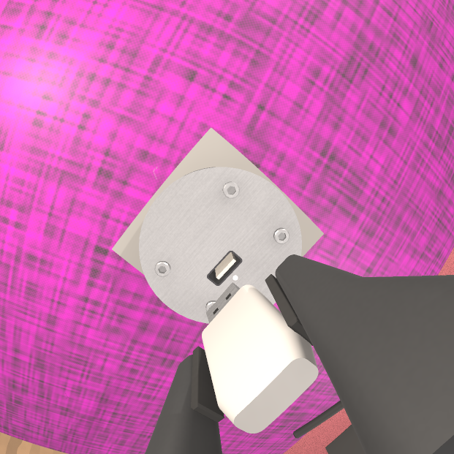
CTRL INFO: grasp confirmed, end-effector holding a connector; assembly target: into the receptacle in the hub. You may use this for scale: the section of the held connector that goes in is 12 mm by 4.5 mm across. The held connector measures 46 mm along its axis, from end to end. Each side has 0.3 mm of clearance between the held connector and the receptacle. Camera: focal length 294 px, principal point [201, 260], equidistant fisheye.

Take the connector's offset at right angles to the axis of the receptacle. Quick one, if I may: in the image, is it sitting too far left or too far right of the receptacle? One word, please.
left
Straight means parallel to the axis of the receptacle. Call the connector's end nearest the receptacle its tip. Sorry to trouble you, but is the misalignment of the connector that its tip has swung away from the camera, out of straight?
Yes
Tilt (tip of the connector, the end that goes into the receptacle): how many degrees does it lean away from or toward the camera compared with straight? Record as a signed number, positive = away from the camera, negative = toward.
6°
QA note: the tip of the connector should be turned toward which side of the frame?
Right
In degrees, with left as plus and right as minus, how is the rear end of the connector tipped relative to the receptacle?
-7°
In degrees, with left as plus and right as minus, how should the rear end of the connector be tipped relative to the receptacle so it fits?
+7°
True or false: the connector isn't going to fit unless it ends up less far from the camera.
True
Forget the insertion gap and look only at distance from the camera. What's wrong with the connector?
Too far from the camera.
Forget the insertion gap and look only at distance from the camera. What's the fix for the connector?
Move it toward the camera.
